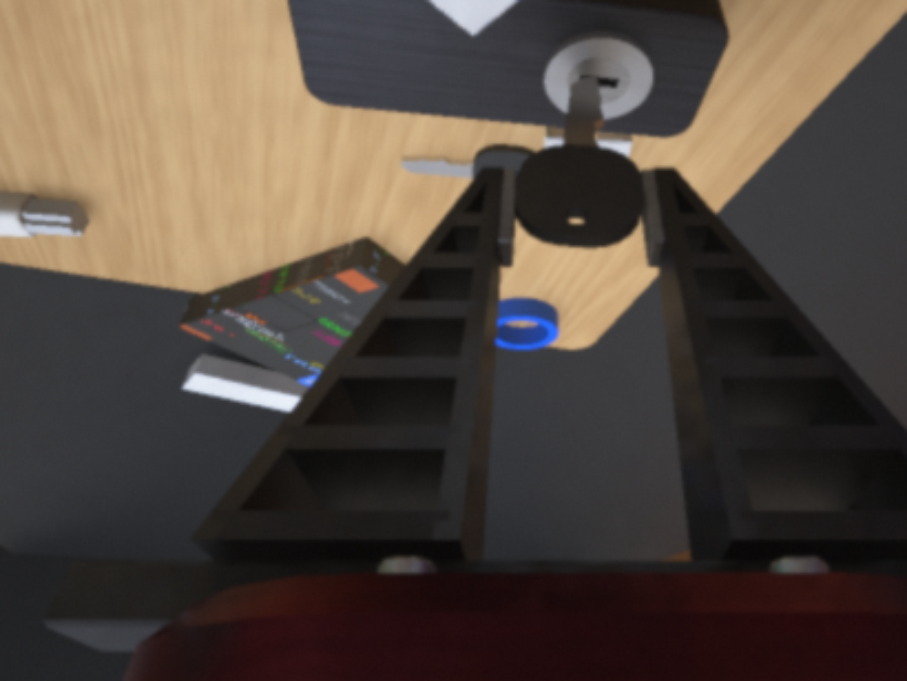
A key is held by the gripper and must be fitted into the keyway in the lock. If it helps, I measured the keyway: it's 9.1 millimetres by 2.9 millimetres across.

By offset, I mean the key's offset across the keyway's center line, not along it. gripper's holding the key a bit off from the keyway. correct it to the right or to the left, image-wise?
to the right
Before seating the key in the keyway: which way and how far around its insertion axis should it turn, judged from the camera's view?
clockwise 8°
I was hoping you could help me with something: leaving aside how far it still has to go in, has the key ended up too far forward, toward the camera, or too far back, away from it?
forward
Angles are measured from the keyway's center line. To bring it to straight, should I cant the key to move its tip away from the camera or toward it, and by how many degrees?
Tip toward the camera, 7°
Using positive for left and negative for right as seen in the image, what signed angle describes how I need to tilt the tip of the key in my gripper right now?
6°
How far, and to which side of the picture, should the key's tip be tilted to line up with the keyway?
6° to the left
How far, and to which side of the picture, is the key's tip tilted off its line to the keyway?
6° to the right
